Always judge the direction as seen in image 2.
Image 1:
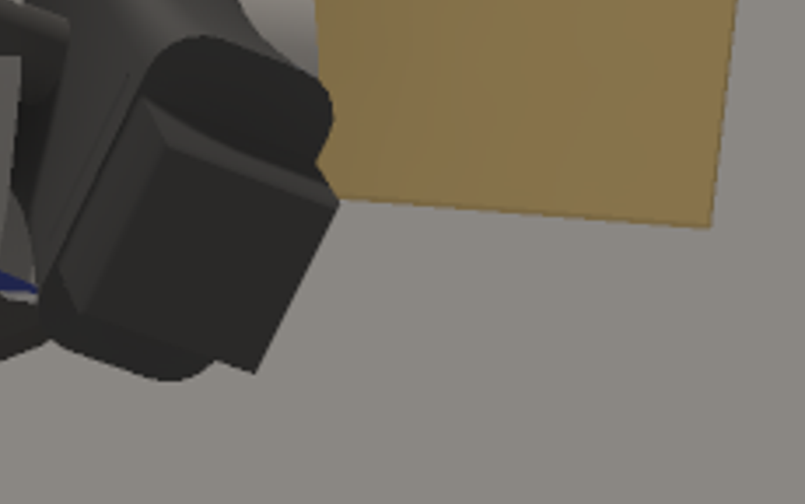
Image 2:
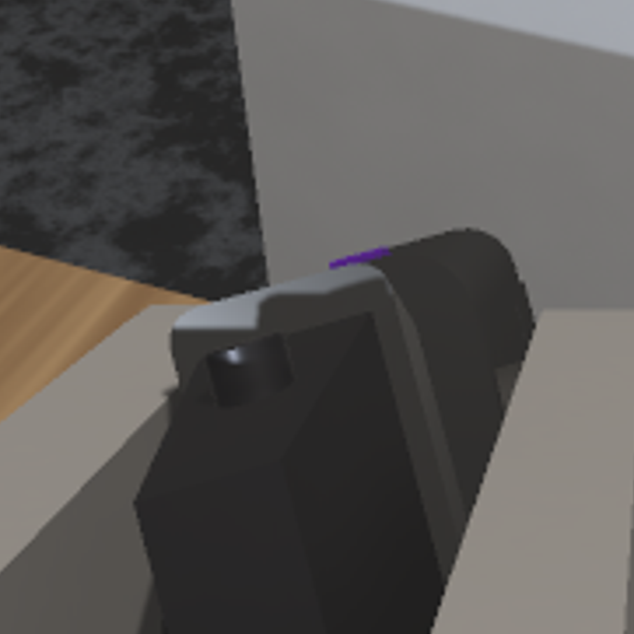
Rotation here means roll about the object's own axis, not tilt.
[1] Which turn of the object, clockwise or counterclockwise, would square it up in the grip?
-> Clockwise
